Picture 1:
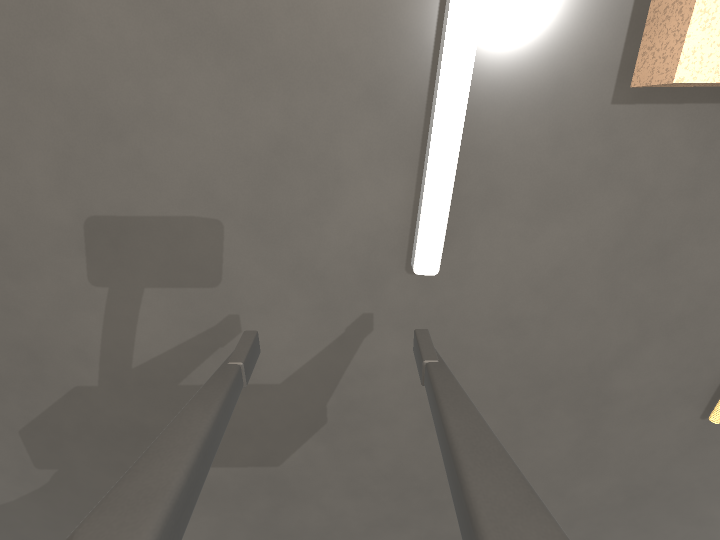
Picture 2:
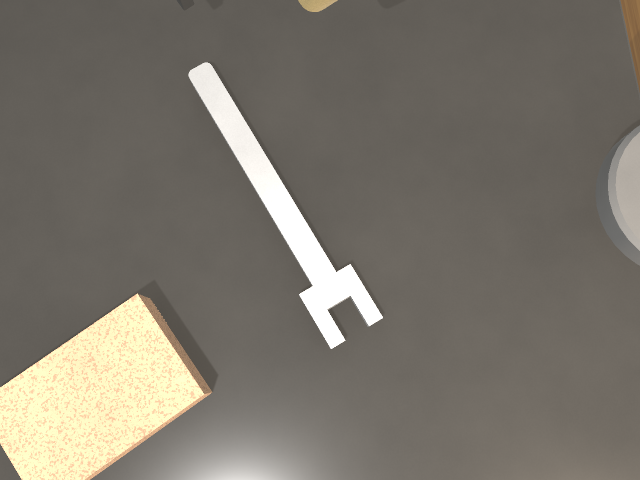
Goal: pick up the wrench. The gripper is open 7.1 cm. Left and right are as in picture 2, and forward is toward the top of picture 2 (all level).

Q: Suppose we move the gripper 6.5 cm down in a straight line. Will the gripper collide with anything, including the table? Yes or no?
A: Yes
